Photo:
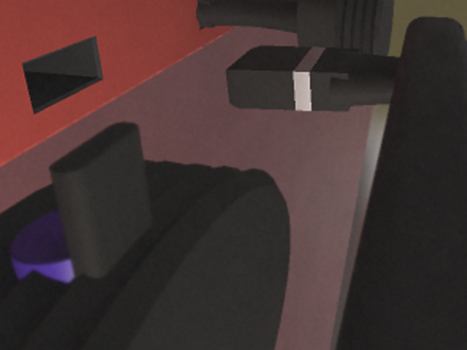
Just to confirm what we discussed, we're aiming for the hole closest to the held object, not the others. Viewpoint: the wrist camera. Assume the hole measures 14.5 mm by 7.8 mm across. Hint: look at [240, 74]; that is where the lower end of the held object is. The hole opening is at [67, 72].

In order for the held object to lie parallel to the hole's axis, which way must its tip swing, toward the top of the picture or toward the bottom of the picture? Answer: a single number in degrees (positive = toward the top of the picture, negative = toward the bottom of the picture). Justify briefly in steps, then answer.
Tip at [240, 74]
20 mm back along its center line: [343, 77]
If it were straight, that would be at [343, 83]
The difference has a component of 5.8 px toward the top of the picture
At about 5.1 px/mm, that's 5.8 / 5.1 = 1.1 mm
Its rear end leans asin(1.1 / 20) = 3° that way, so its tip points toward the bottom of the picture
So: 3

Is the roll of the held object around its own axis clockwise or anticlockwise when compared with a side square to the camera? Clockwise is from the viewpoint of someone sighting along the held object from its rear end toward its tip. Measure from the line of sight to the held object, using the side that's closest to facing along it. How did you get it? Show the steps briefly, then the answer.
Across its tip, its midline runs from [238, 58] to [242, 89]
Square to the camera, that would run from [241, 57] to [239, 91]
So it's rolled about 22° anticlockwise
So: Anticlockwise

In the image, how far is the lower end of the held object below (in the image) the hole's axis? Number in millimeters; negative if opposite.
-2.3

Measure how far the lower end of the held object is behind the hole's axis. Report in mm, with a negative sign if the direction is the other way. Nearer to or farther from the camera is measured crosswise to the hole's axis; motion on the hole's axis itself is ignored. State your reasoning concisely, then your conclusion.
Tip at [240, 74], hole at [67, 72]
Gap along the axis ≈ 26.6 mm
Pushed straight in, it lands at [103, 62]
Its miss has a component of 34.0 px away from the viewer
Scale that way ≈ 4.16 px/mm
Offset = 34.0 / 4.16 = 8.2 mm
So: 8.2

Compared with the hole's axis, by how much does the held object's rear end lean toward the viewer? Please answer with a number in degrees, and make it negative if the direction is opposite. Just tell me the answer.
-1

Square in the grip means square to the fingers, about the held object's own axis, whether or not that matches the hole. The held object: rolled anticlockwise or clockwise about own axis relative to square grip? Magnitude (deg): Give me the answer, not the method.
0 degrees
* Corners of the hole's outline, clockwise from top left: [25, 65], [94, 38], [101, 77], [36, 110]
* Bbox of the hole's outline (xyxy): [25, 38, 101, 110]
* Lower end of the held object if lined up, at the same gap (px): [219, 85]
